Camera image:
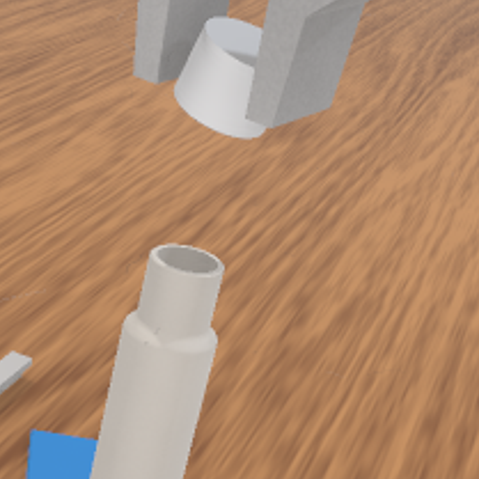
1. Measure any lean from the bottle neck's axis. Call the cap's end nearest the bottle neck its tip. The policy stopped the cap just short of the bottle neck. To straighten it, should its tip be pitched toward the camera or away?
Its tip should be pitched toward the camera.

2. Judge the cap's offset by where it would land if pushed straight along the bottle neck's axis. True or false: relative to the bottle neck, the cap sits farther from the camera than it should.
True

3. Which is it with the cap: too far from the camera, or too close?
Too far from the camera, 3.3 mm.

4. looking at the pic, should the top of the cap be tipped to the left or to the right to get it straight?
left

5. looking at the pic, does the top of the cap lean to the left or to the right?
right

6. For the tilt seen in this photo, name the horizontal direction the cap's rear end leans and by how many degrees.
Right, 14°

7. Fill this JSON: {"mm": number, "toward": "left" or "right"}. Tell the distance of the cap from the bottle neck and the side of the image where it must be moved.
{"mm": 0.7, "toward": "right"}

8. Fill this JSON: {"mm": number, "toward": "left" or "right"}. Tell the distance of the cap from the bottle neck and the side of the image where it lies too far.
{"mm": 0.7, "toward": "left"}
